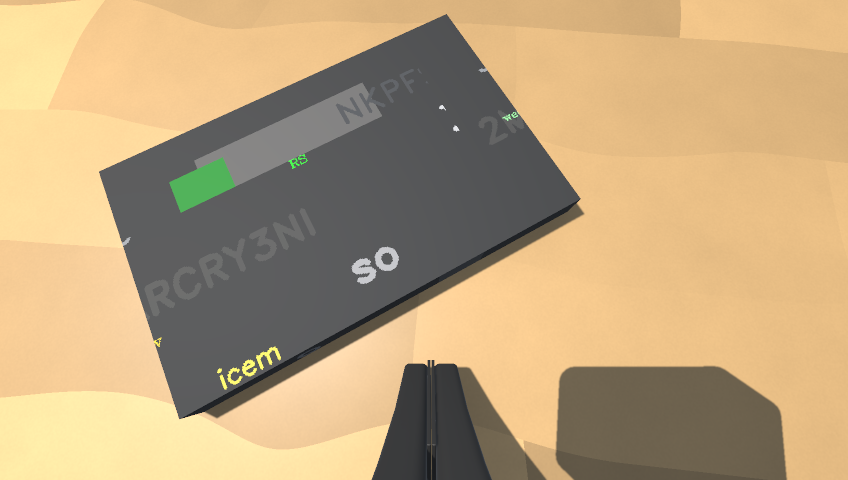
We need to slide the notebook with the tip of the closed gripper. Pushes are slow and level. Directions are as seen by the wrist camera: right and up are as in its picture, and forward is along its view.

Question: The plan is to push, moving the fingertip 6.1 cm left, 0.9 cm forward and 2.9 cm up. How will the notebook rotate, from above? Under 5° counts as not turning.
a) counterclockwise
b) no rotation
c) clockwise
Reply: c

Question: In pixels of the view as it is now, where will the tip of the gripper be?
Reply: (245, 282)

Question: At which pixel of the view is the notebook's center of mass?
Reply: (338, 191)

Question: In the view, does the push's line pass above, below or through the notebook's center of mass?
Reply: Below it

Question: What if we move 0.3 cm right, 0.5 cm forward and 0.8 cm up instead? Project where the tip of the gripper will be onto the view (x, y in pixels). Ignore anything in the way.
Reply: (441, 349)
